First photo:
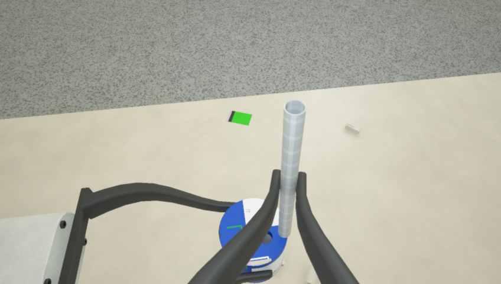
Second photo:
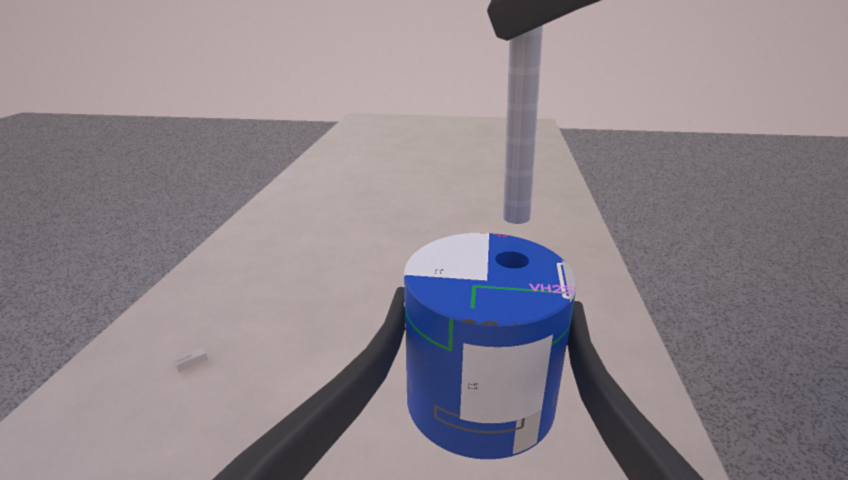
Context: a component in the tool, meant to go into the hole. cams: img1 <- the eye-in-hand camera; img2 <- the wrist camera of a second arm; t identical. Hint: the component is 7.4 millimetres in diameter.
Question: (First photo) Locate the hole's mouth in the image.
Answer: [265, 237]
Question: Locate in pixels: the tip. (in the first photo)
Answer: [284, 231]
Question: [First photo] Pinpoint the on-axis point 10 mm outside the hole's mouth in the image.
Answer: [265, 230]
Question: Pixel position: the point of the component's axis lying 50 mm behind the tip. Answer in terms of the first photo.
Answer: [288, 187]
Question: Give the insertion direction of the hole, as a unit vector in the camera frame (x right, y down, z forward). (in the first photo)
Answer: [0.02, 0.60, 0.80]
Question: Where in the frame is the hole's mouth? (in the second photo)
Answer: [512, 259]
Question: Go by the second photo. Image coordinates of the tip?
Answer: [516, 217]
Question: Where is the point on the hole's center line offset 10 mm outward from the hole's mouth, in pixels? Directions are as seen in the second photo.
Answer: [515, 225]
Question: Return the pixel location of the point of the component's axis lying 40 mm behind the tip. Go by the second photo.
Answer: [524, 65]
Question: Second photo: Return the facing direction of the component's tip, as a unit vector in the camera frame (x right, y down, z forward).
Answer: [0.04, 0.87, 0.49]
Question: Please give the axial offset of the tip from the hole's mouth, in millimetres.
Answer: 6.9 mm
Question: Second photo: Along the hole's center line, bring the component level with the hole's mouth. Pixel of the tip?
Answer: [514, 239]
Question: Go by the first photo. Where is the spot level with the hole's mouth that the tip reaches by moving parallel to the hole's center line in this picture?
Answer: [283, 235]
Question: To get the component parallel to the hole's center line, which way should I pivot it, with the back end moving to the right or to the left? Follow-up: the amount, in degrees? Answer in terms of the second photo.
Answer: Right, 2°
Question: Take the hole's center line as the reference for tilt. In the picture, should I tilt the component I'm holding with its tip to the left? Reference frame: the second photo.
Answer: Yes
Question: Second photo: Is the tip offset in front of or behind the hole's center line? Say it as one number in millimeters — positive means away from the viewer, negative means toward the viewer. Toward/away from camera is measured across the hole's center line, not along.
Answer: 11.1
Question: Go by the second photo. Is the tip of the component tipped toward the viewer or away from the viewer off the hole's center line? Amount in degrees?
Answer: Away, 1°
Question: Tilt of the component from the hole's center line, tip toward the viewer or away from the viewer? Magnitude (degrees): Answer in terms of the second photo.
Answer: Away, 1°
